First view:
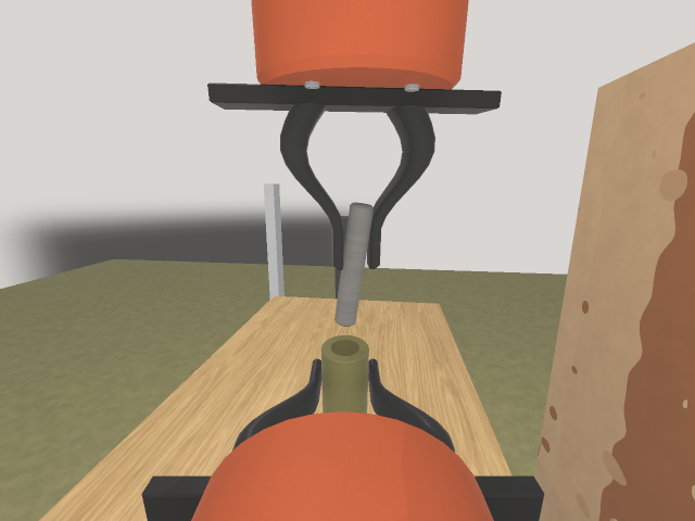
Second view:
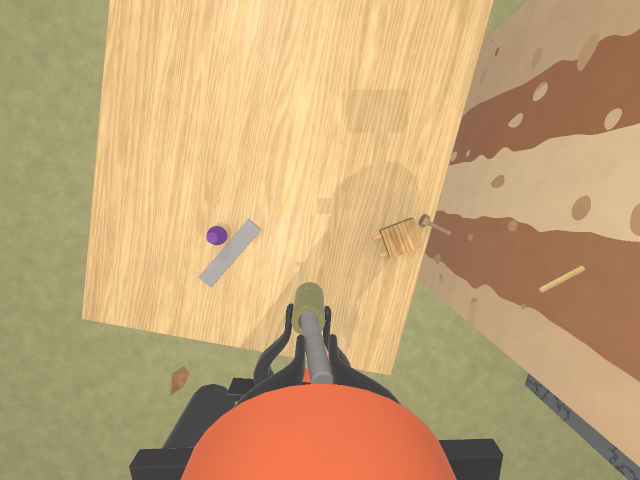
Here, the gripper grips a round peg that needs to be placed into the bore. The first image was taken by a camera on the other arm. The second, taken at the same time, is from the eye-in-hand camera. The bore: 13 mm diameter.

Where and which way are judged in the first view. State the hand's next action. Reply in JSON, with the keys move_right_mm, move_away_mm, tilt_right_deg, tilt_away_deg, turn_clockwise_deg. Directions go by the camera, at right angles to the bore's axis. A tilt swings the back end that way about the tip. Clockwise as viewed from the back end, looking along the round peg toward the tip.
{"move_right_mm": 0.1, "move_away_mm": -7.7, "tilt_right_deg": -7, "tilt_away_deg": 0, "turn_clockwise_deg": 0}
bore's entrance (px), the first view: [345, 347]
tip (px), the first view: [344, 322]
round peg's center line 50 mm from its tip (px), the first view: [360, 216]
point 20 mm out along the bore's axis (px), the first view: [345, 307]
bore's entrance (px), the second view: [308, 321]
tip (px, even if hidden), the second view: [308, 317]
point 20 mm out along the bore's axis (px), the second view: [307, 340]
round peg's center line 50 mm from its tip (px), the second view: [320, 374]
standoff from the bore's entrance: 8 mm
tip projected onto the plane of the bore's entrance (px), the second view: [308, 310]
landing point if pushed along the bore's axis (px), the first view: [344, 338]
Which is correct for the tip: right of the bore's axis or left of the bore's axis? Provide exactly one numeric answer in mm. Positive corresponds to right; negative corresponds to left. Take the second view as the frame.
0
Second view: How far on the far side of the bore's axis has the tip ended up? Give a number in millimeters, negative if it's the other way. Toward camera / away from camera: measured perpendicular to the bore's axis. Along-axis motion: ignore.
-8
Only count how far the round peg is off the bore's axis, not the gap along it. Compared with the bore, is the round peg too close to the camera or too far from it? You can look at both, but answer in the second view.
Too close
